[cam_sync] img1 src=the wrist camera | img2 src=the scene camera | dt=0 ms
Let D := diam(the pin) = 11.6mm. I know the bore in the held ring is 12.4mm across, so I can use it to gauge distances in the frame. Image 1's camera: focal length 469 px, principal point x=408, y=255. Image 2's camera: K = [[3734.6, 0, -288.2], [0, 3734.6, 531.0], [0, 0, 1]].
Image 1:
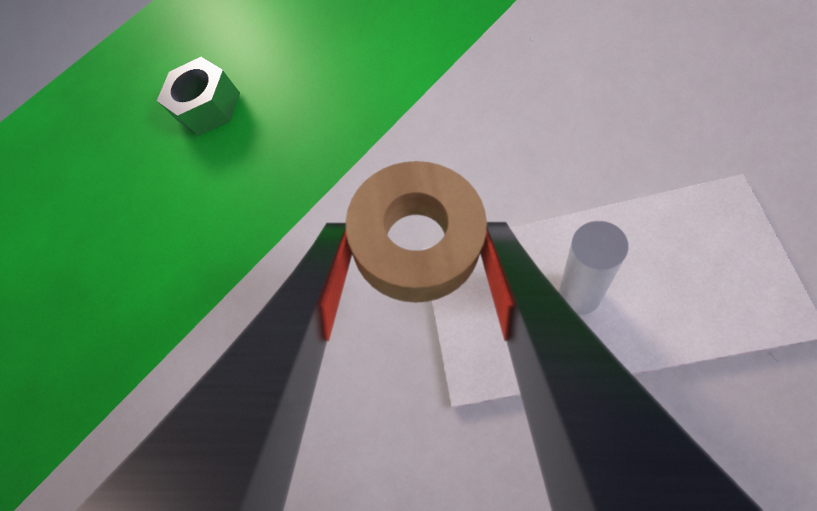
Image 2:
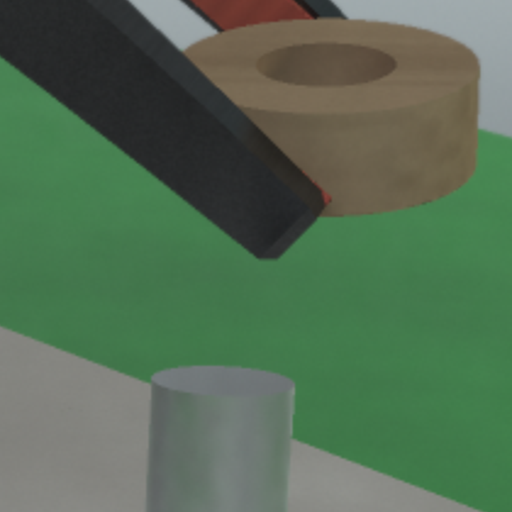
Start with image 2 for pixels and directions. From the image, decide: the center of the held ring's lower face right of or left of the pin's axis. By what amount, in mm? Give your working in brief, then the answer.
Lower end at x=324, y=165, pin at x=223, y=380
Gap along the axis ≈ 12.2 mm
Pushed straight on, it lands at x=316, y=298
Its miss has a component of 87.8 px right
Scale that way ≈ 11.72 px/mm
Offset = 87.8 / 11.72 = 7.5 mm
So: right, 7.5 mm
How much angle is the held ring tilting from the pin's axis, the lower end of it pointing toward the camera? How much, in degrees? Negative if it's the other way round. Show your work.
If it were straight, the held ring would be seen about 81° from end-on
It's seen about 70° from end-on
Its top leans 81 - 70 = 11° toward the camera, so its lower end points away from the camera
So: -11
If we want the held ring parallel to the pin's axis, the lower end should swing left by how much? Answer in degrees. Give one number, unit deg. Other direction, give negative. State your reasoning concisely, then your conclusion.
Lower end at x=324, y=165
10 mm back along its center line: x=325, y=59
If it were straight, that would be at x=330, y=54
The difference has a component of 4.9 px left
At about 11.35 px/mm, that's 4.9 / 11.35 = 0.4 mm
Its top leans asin(0.4 / 10) = 2° that way, so its lower end points right
So: +2
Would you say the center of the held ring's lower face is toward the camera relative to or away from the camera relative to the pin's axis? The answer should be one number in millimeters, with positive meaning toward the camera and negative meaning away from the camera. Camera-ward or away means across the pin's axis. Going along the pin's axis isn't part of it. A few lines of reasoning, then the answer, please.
Image 2: lower end at x=324, y=165, pin at x=223, y=380
Image 1: lower end at x=416, y=241, pin at x=599, y=244
Let g be the gap along the axis, d the offset away from image 2's camera, and s the offset to the right in image 2
s ≈ 7.5 mm
In image 2 it looks 19.8 mm out along the axis: 0.98 g + 0.21 d = 19.8
In image 1 it looks -33.8 mm across the axis (right is positive): -0.77 d - 0.64 s = -33.8
Solving: g = 12.1 mm, d = 37.7 mm
So: -37.7
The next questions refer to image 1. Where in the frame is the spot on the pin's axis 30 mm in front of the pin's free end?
x=629, y=170
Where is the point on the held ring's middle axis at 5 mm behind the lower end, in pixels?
x=416, y=230
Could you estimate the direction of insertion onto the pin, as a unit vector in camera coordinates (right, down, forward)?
[0.21, 0.38, 0.90]
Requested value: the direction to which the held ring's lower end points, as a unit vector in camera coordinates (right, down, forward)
[0.02, 0.39, 0.92]
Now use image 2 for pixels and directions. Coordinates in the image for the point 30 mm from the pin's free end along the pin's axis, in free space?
x=243, y=12
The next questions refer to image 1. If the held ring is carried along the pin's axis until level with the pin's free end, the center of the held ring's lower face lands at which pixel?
x=426, y=262
